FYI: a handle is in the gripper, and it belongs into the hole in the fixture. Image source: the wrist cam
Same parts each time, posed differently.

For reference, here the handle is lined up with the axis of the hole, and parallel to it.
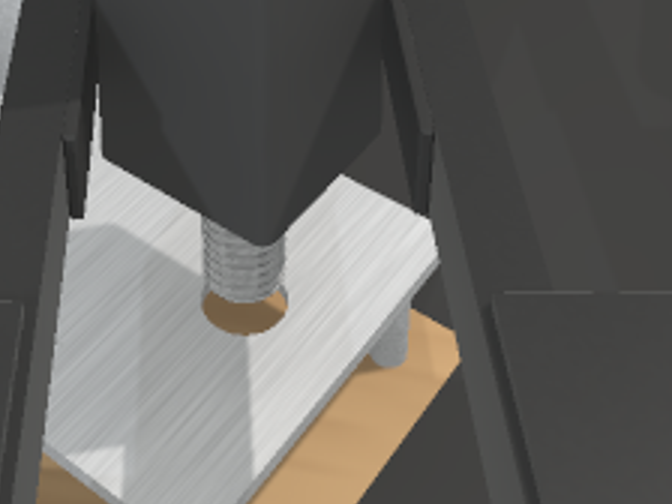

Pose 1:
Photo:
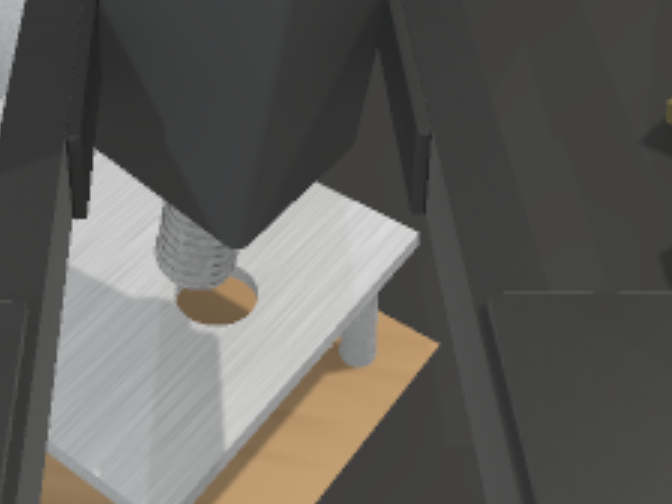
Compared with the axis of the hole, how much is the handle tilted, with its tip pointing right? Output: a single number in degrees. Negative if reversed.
-9
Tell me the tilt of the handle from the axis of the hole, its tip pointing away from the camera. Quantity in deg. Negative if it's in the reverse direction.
+6
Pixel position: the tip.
(194, 258)

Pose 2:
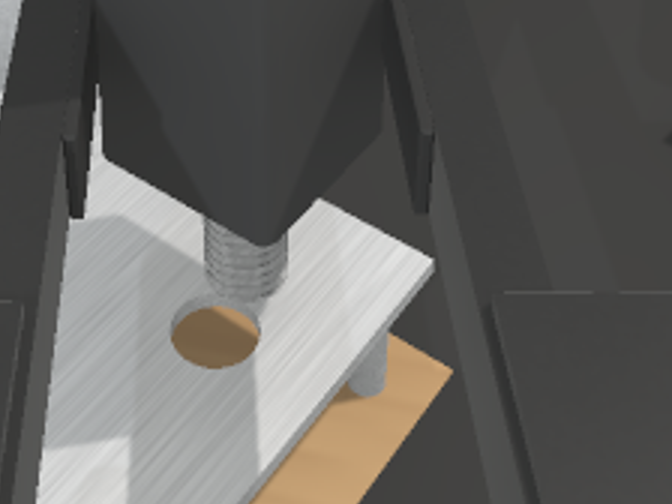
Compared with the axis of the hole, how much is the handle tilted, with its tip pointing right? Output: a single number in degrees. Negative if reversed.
0
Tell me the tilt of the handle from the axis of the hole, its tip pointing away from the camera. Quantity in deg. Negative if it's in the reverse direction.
0
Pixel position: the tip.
(246, 272)

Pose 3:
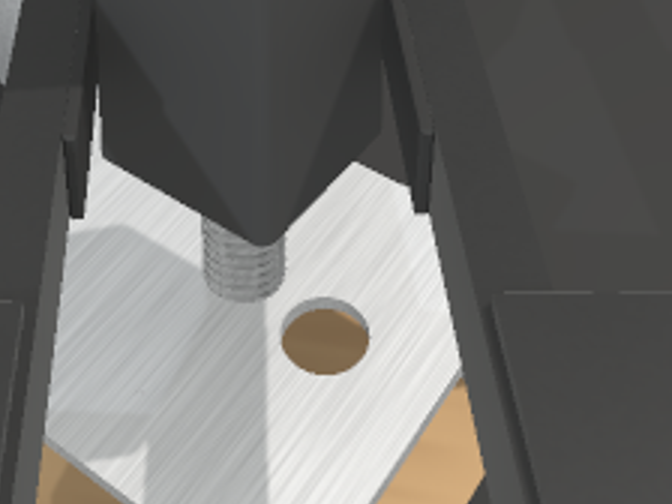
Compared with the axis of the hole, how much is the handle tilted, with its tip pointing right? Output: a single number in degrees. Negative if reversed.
-4
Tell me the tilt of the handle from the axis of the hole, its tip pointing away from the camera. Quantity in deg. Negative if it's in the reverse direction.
-4
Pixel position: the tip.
(244, 272)

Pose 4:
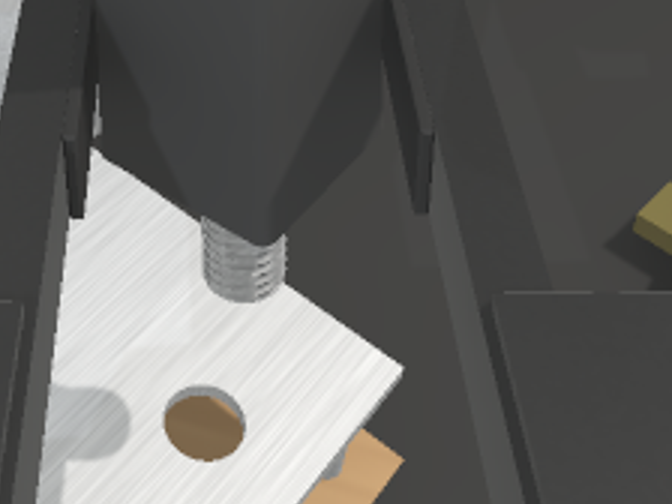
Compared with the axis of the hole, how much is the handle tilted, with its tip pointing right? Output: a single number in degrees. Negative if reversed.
+8
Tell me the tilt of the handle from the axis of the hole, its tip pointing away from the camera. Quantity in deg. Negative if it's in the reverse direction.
-2
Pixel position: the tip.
(244, 272)

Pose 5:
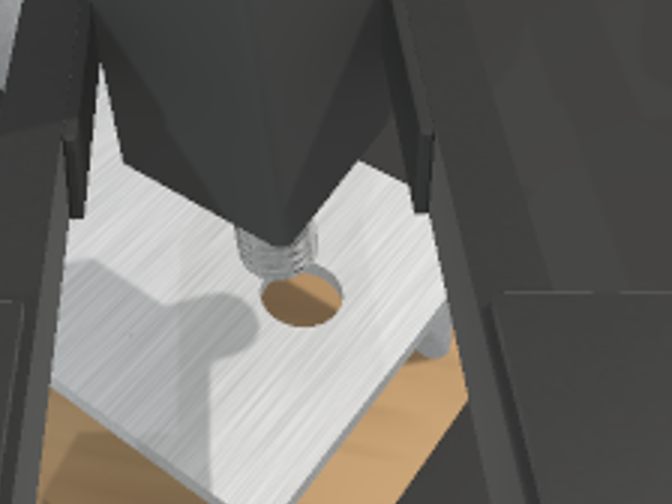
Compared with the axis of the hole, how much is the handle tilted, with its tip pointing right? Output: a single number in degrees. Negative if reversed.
+6
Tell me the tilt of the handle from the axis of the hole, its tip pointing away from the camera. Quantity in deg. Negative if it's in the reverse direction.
+7
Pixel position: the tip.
(278, 247)

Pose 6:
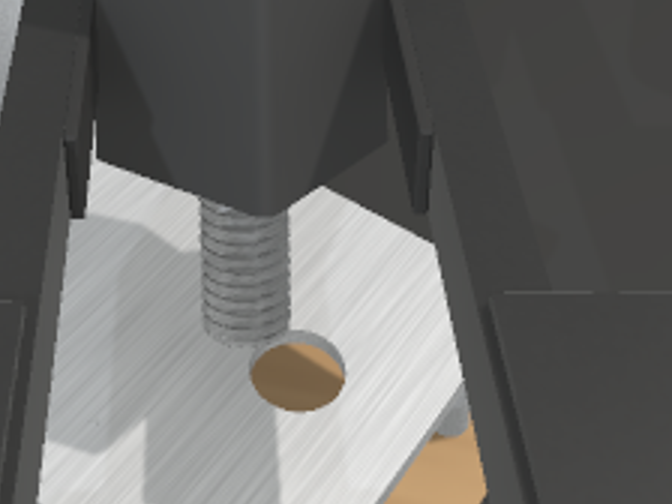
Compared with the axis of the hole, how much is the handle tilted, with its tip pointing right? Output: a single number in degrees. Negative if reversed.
+1
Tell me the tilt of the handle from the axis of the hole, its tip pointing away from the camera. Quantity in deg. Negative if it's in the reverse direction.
-18
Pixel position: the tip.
(246, 324)

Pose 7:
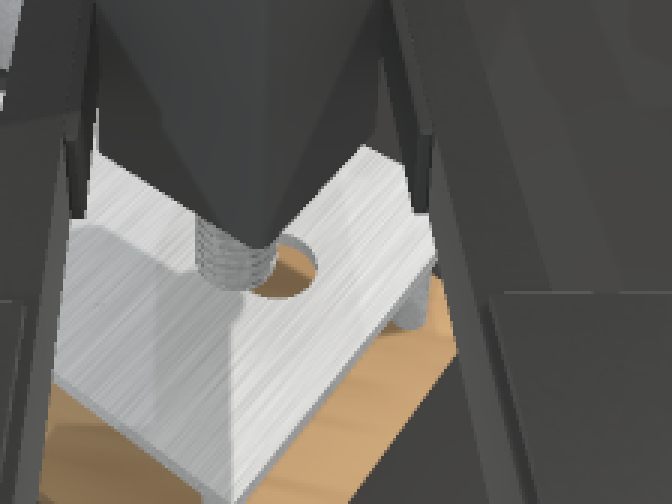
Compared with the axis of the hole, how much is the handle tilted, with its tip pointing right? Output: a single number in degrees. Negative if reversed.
-1
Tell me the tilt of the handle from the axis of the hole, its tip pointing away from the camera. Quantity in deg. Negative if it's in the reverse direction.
+2
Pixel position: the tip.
(235, 259)
